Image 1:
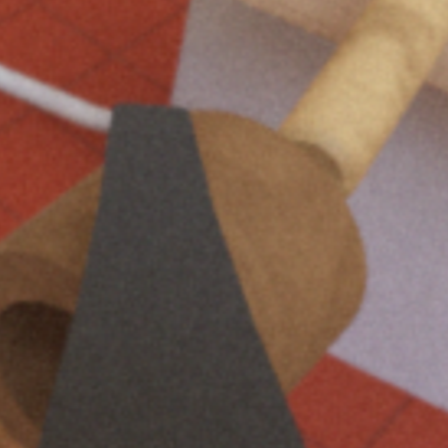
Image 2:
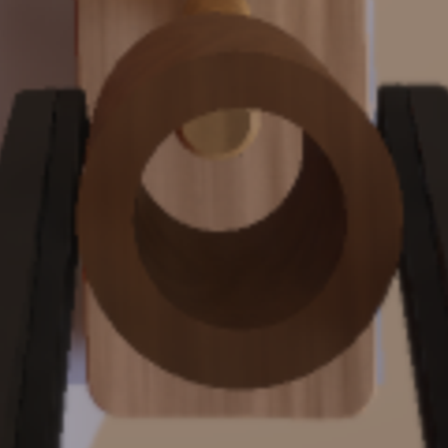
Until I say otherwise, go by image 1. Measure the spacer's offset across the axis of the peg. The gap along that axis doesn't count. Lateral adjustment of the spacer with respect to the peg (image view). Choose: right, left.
Right
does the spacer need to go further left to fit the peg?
no
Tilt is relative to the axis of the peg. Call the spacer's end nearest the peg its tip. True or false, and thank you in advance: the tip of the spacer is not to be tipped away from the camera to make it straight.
True
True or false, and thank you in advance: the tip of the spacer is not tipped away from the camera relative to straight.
False
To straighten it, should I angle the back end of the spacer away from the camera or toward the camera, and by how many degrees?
Away from the camera, 2 degrees
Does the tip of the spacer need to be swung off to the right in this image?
No.
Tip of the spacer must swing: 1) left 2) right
1
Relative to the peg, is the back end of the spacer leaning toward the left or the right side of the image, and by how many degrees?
Toward the left side, 8 degrees
